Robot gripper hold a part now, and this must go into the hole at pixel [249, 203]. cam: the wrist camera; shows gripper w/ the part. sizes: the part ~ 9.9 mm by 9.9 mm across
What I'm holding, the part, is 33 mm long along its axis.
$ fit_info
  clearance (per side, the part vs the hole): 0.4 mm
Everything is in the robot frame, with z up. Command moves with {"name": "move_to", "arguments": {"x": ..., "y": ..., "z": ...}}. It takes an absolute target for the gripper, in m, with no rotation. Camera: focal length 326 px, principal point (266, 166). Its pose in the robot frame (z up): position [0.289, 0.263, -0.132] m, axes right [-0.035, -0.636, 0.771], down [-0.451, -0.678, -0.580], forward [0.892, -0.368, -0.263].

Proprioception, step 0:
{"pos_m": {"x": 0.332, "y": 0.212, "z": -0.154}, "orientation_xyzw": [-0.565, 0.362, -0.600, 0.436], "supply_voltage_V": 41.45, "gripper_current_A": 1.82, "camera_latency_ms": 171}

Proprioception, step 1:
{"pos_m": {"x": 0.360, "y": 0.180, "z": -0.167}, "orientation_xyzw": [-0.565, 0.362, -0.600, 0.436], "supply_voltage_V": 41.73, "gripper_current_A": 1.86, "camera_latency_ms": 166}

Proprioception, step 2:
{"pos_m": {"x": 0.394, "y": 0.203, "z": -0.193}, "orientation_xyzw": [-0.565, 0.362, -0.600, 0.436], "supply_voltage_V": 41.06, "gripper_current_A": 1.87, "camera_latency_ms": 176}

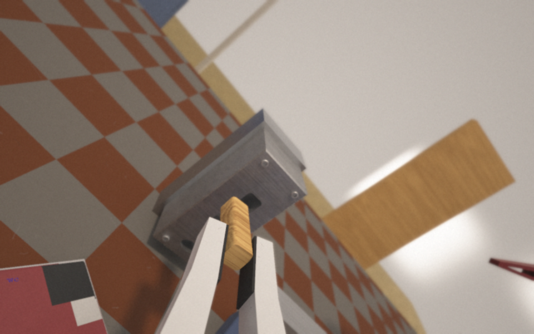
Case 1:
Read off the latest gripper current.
1.87 A

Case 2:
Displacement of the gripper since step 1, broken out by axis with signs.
{"x": 0.034, "y": 0.023, "z": -0.026}

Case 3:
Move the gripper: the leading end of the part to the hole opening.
{"name": "move_to", "arguments": {"x": 0.421, "y": 0.188, "z": -0.197}}
